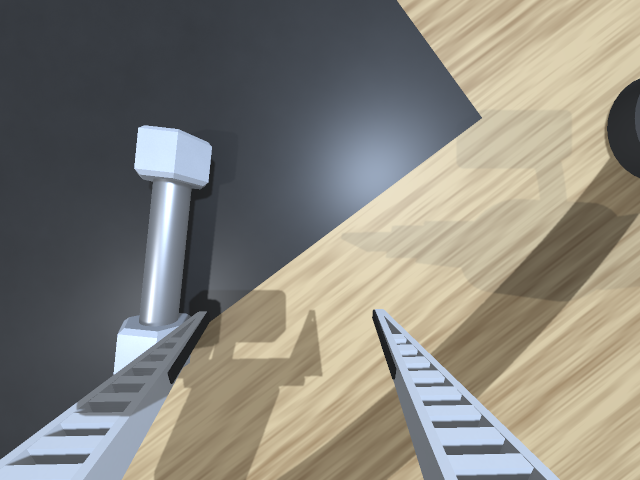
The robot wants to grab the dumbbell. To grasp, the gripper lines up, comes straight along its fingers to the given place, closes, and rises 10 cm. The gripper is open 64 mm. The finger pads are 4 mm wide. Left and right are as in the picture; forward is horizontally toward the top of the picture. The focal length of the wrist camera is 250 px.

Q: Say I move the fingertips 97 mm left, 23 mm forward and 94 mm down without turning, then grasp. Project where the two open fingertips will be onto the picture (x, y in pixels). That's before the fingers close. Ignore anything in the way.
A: (134, 248) and (218, 247)

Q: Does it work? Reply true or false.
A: true
